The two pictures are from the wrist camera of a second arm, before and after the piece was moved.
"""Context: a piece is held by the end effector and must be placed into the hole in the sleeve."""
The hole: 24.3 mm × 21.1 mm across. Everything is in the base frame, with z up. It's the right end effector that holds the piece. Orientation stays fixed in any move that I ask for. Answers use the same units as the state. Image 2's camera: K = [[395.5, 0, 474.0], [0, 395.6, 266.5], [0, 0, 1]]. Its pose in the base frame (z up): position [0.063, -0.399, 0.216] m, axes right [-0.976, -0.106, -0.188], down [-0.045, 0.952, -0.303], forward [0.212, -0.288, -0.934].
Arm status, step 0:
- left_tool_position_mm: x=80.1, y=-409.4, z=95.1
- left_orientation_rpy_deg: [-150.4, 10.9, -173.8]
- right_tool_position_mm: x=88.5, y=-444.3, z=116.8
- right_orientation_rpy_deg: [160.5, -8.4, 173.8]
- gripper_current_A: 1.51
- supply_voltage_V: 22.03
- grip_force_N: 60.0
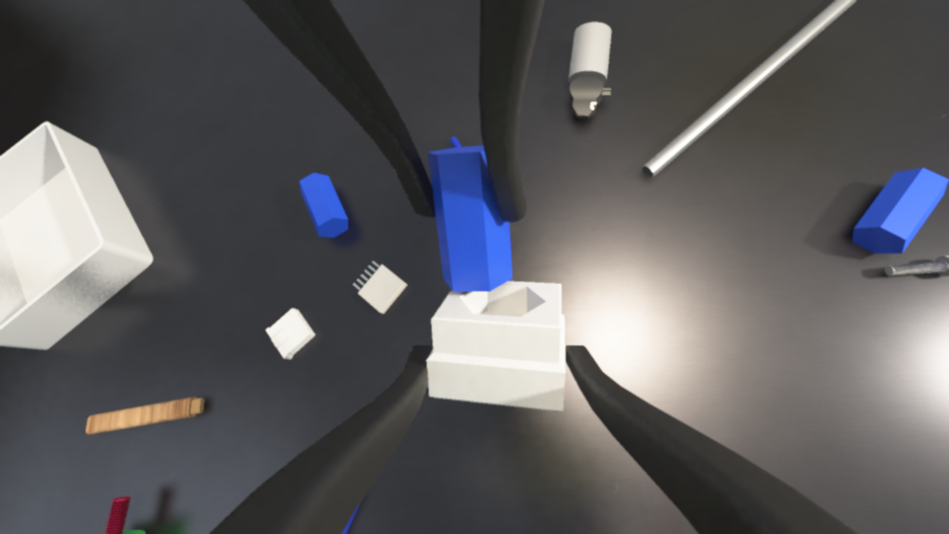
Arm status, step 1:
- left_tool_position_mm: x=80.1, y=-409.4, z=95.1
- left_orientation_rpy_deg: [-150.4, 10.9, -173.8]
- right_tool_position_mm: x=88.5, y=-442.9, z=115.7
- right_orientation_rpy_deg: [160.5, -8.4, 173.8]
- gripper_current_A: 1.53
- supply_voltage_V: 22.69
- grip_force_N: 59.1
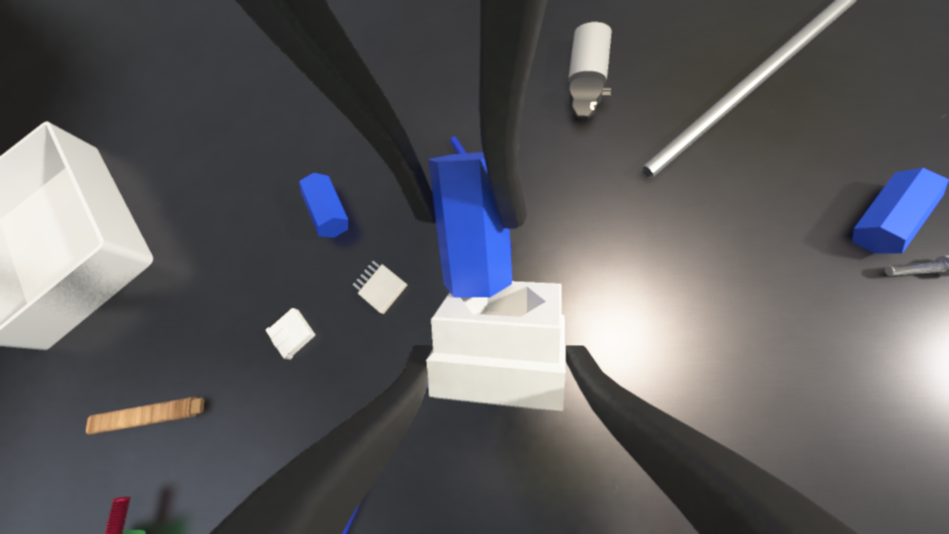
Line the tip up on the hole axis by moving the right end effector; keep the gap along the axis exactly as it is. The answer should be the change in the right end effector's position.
x=-8.6, y=4.6, z=6.3
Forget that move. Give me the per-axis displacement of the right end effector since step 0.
x=0.0, y=1.4, z=-1.1
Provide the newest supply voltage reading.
22.69 V
